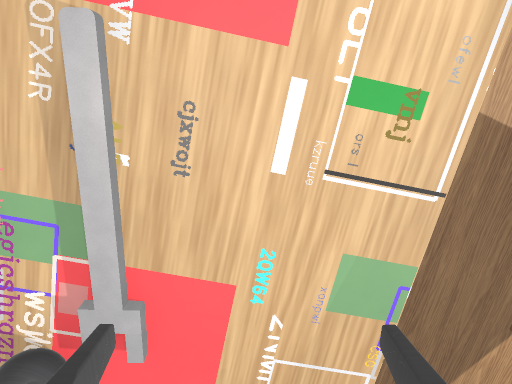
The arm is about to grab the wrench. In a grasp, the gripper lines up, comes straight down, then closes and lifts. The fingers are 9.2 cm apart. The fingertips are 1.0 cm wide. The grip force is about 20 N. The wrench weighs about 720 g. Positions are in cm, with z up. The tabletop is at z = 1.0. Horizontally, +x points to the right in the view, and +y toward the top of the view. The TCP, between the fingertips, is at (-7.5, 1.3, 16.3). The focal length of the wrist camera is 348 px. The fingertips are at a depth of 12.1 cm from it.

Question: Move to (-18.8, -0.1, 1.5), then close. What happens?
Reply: It's held firmly, and lifts cleanly.
